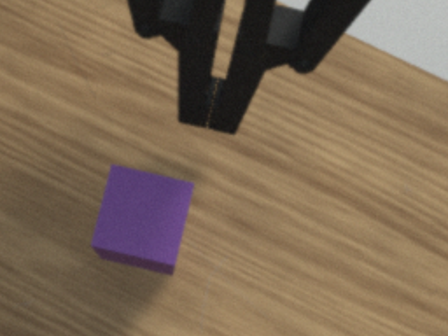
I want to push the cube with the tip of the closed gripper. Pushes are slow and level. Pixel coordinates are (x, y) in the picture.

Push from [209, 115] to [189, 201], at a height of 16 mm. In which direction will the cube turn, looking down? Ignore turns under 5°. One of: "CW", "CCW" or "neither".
CW
